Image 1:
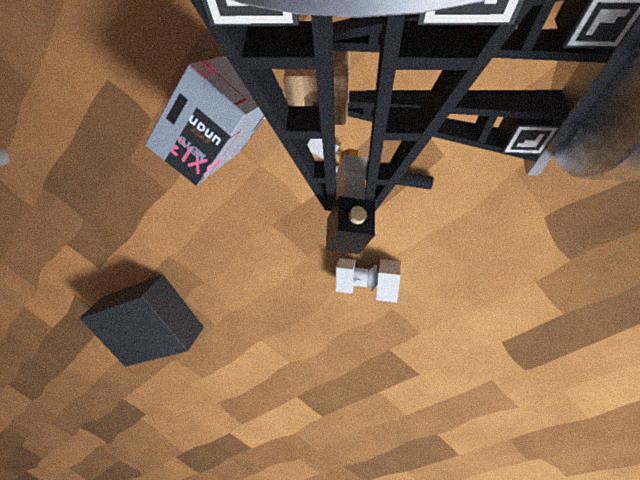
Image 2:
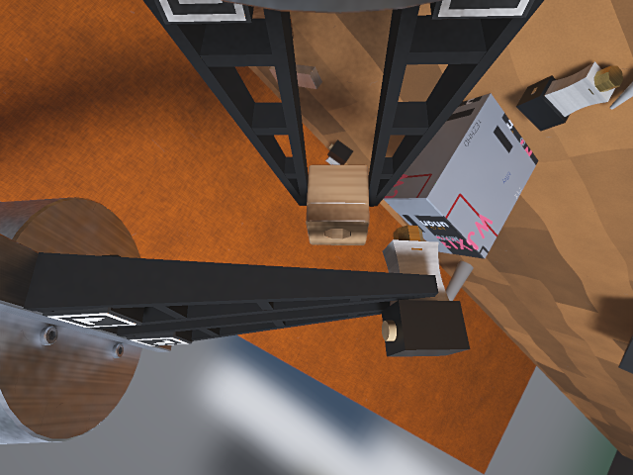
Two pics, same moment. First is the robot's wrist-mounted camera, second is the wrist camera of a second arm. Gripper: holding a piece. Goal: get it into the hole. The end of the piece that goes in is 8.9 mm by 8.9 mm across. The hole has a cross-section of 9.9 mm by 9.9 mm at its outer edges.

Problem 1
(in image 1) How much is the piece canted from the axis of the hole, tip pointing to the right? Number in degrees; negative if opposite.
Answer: -1
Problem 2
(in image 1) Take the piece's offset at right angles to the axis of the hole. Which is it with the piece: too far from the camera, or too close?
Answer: Too far from the camera, 22.7 mm.
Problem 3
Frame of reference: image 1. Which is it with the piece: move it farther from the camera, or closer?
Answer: Move it closer to the camera, 22.7 mm.
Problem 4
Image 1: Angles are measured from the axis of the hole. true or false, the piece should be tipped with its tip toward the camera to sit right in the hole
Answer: false
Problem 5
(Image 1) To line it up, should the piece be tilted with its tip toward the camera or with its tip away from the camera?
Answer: Tilt it 4° with its tip away from the camera.
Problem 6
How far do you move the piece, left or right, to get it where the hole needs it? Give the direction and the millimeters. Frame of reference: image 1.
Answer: 14.6 mm left
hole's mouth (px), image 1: (316, 102)
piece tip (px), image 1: (350, 155)
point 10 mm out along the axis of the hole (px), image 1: (314, 122)
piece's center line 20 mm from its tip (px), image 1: (349, 197)
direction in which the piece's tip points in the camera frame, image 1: [0.05, -0.92, 0.39]
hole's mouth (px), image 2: (337, 234)
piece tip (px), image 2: (407, 230)
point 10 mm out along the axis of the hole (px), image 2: (337, 259)
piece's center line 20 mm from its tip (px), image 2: (416, 287)
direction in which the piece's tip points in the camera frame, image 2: [-0.04, -0.91, 0.42]
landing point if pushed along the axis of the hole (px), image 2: (406, 219)
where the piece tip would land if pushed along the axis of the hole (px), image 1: (351, 147)
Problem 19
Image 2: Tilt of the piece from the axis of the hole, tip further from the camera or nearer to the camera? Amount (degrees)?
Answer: 1° further
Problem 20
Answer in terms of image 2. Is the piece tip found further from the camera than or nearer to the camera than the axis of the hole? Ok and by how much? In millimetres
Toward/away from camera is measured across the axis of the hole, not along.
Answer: 11.0 mm nearer
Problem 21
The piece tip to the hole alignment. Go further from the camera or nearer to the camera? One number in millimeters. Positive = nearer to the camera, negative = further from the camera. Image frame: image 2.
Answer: -11.0
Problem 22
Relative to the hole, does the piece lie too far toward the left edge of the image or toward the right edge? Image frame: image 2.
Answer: It lies too far toward the right edge.
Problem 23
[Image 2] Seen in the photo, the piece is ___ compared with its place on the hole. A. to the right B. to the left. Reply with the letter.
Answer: A
